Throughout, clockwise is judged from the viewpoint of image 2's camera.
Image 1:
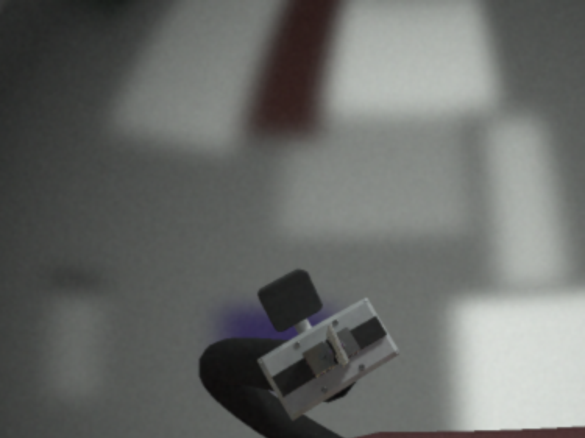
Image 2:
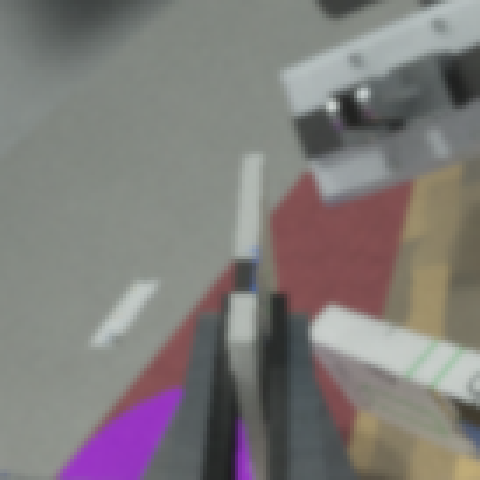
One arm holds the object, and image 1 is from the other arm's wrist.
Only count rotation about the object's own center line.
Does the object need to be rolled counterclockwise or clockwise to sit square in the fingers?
clockwise

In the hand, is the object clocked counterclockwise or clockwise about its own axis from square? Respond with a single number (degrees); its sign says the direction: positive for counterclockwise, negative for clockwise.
4.7

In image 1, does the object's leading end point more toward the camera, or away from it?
toward
